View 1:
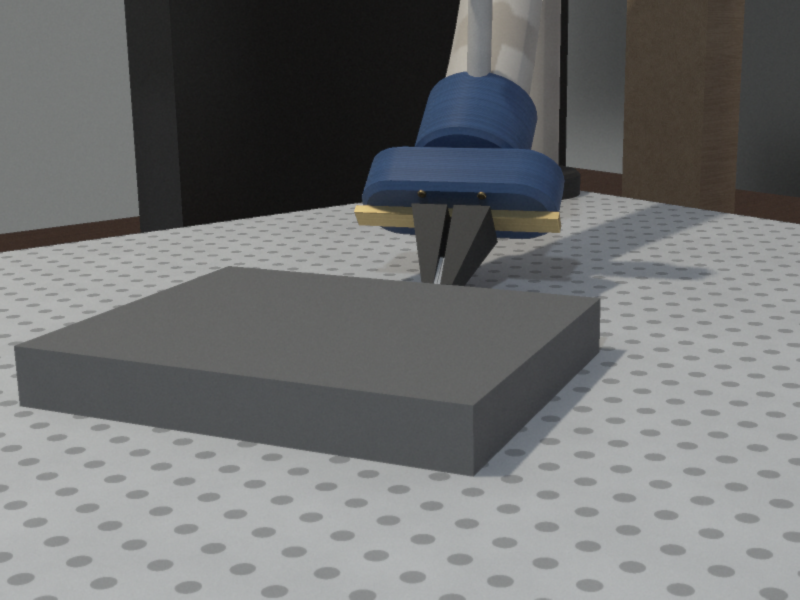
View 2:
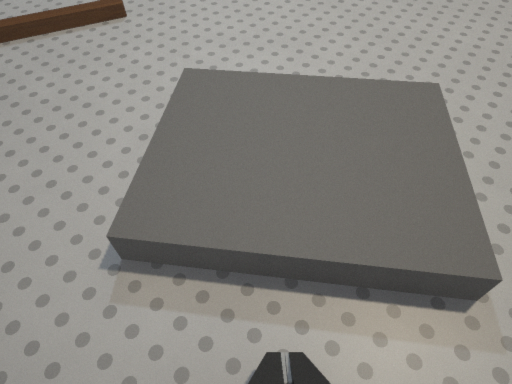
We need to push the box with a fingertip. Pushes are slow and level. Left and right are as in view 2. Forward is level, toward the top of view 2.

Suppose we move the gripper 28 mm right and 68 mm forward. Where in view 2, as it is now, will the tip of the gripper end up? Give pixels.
[325, 235]

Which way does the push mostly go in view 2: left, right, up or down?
up

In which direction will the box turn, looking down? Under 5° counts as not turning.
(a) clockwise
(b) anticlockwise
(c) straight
b
